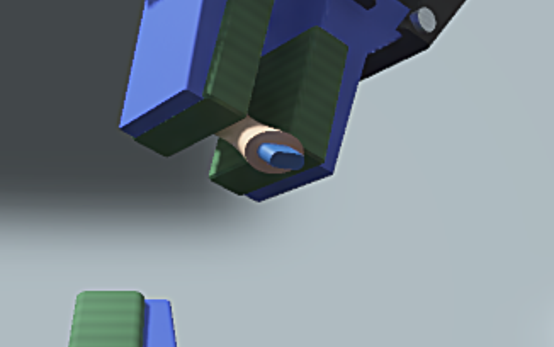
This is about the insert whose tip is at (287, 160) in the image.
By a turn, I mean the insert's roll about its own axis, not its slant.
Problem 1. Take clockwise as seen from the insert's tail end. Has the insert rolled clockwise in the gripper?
yes
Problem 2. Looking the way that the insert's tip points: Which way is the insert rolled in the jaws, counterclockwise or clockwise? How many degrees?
clockwise, 20.4 deg
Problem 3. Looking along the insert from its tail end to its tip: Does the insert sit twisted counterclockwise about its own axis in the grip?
no
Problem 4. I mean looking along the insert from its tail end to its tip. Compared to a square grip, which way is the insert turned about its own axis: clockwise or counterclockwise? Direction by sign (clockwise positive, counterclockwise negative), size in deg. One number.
20.4
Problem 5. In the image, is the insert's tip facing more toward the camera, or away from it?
toward
